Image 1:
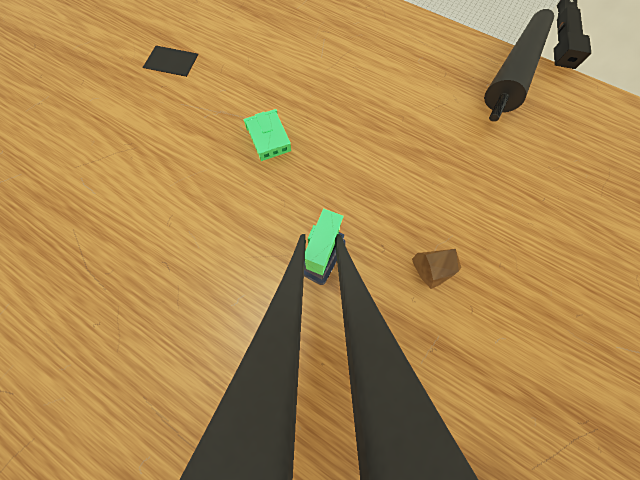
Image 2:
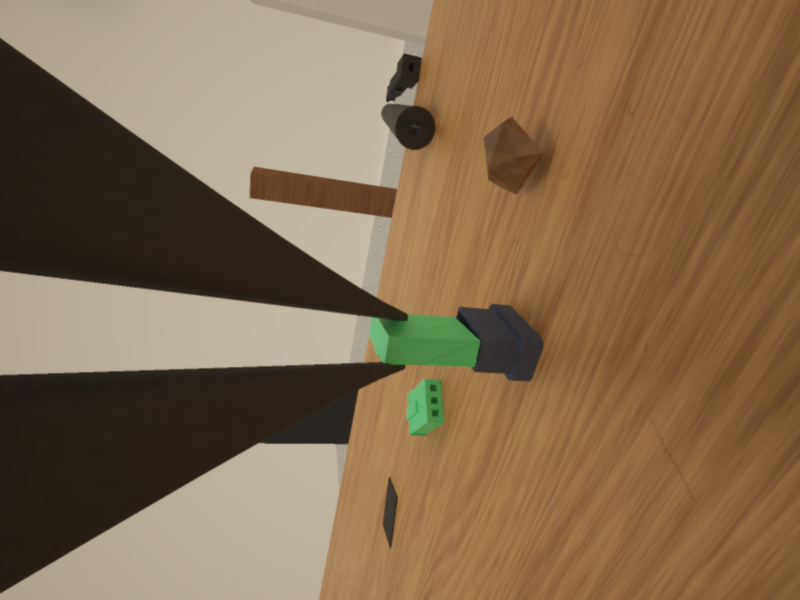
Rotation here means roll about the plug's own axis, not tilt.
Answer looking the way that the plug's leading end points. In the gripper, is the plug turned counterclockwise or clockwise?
Clockwise
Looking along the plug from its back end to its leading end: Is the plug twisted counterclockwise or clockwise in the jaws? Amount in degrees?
Clockwise, 21.6°
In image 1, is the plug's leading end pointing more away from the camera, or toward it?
Away
